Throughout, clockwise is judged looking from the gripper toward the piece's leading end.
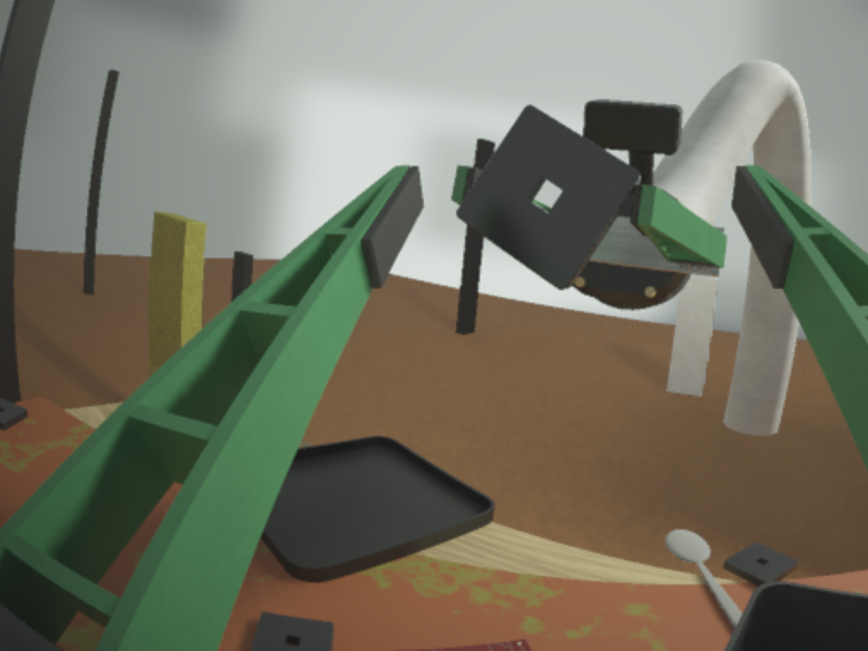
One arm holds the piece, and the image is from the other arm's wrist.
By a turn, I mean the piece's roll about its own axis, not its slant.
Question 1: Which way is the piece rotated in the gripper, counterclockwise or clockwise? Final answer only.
counterclockwise
